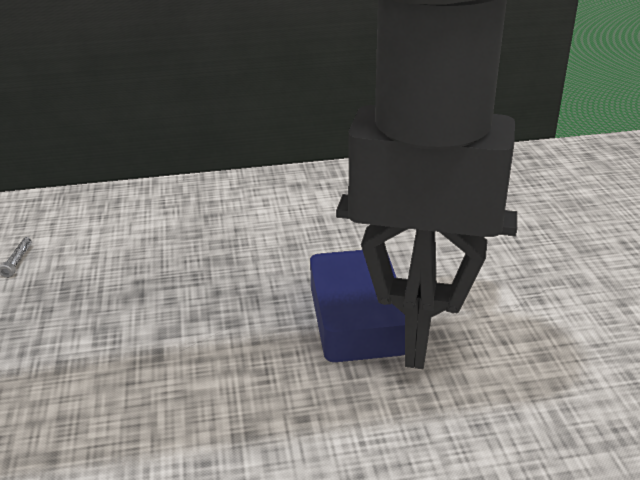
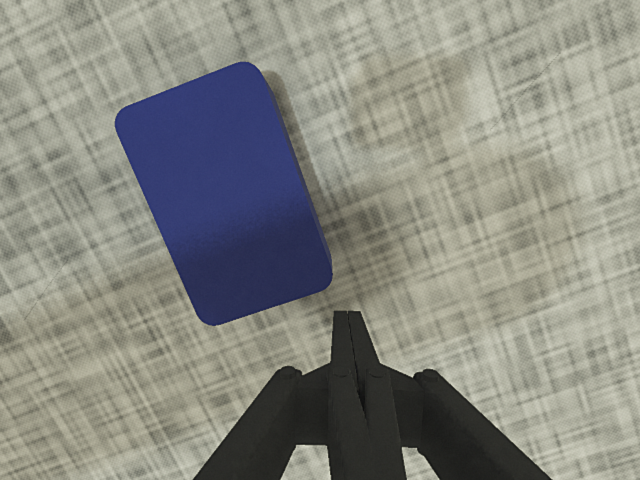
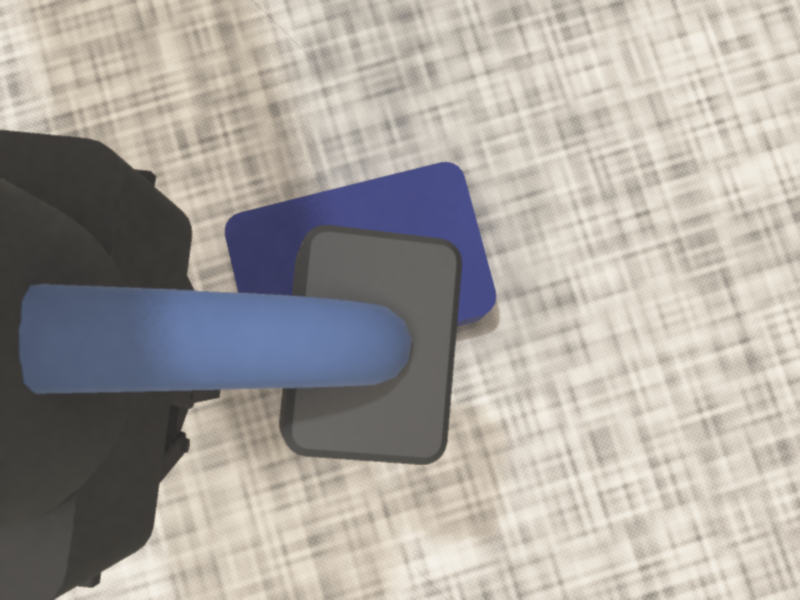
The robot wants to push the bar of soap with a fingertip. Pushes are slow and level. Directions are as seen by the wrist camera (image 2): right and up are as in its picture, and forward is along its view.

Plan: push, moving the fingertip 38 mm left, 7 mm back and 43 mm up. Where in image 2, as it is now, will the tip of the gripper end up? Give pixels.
[257, 231]

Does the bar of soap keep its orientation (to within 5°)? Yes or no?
Yes
